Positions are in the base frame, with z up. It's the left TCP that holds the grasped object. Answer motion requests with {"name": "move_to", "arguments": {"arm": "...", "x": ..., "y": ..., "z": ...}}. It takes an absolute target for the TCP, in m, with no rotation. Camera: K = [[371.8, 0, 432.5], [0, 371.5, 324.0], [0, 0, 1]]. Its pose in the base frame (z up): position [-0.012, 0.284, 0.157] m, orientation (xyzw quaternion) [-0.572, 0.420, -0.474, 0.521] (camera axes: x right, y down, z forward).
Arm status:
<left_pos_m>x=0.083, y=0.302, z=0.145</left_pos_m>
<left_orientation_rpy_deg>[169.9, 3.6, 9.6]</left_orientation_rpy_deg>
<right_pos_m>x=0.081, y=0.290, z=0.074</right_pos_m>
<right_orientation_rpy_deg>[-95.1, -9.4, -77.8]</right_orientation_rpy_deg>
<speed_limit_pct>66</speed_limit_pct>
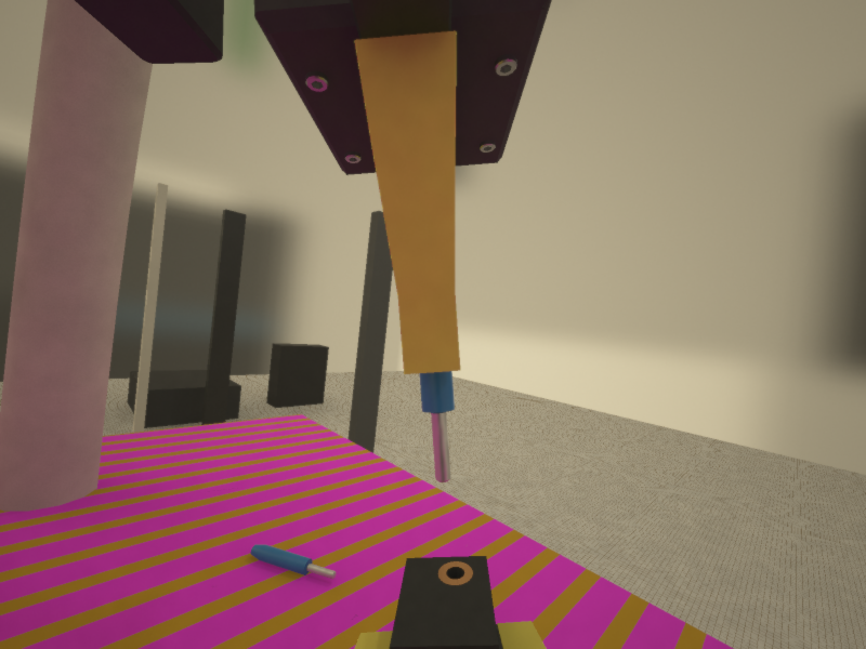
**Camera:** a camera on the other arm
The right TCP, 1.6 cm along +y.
{"name": "move_to", "arguments": {"arm": "right", "x": 0.081, "y": 0.306, "z": 0.074}}
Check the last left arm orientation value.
[169.9, 3.6, 9.6]
